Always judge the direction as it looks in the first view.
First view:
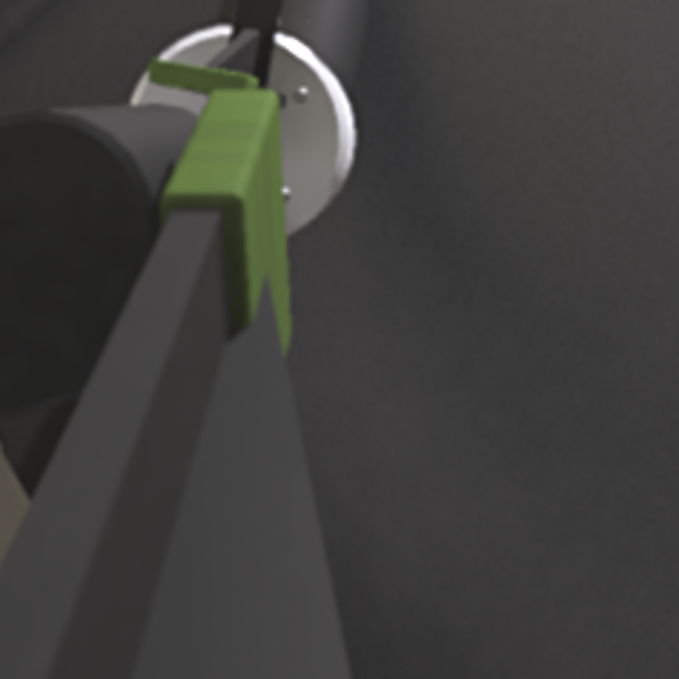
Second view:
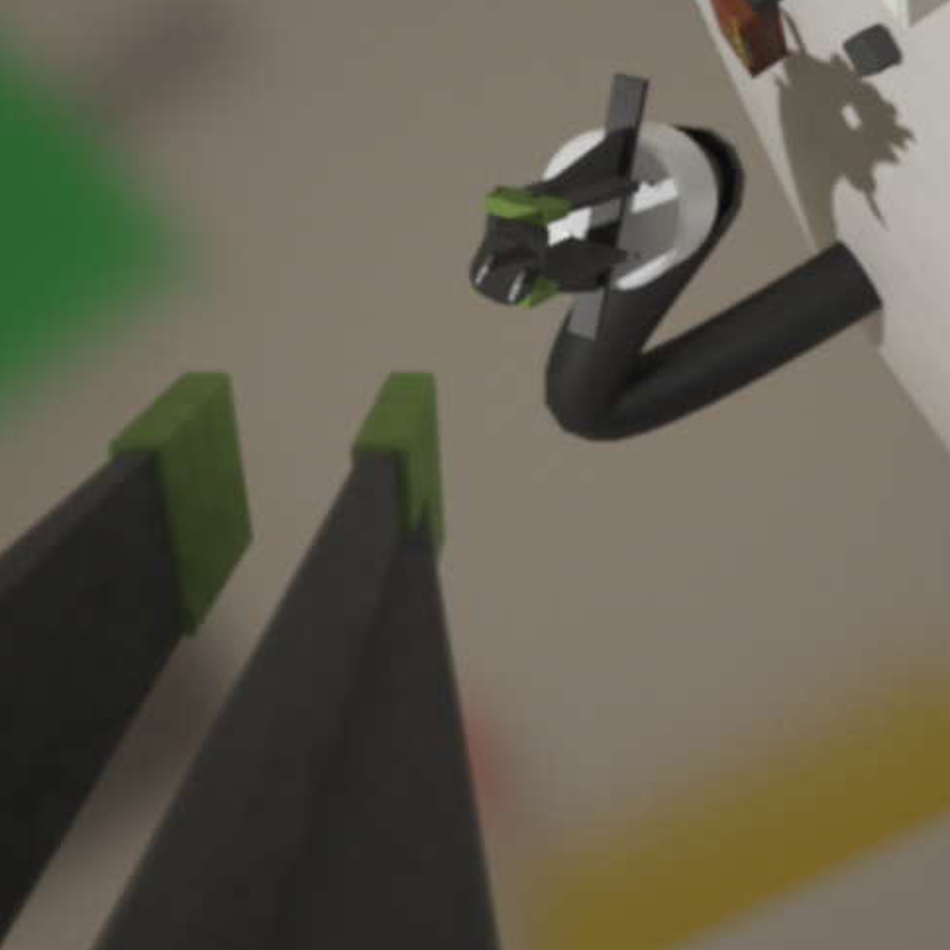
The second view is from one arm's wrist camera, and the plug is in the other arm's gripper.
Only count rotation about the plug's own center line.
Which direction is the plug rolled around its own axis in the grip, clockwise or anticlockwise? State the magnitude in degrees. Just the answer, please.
anticlockwise, 17.3 deg
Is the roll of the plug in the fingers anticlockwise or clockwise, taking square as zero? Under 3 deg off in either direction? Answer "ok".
anticlockwise
